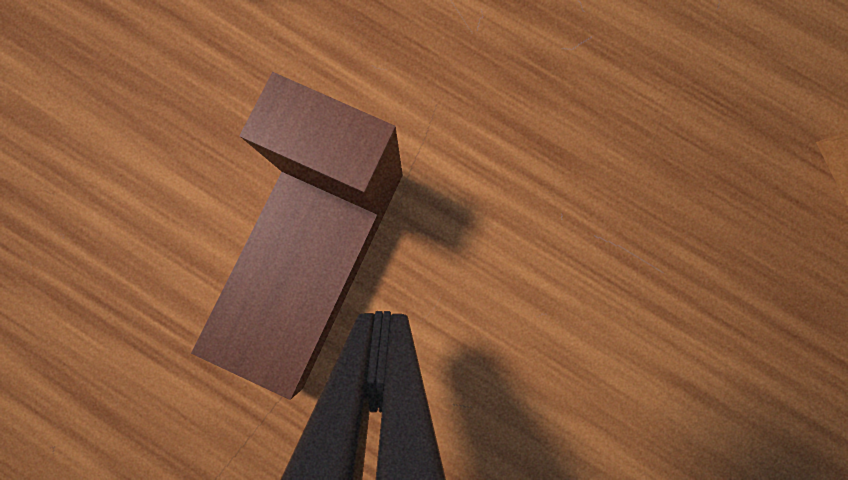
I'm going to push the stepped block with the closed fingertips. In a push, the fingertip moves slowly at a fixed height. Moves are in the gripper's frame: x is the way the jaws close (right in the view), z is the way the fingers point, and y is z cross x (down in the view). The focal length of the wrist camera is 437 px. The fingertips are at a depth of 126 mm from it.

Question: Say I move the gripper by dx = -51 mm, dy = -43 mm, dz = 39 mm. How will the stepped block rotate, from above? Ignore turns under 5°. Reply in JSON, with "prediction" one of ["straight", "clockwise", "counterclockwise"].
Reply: {"prediction": "straight"}

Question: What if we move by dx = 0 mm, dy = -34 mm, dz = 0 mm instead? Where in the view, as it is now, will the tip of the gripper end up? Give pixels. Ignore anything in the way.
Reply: (378, 228)

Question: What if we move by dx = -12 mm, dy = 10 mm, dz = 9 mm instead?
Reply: (349, 326)
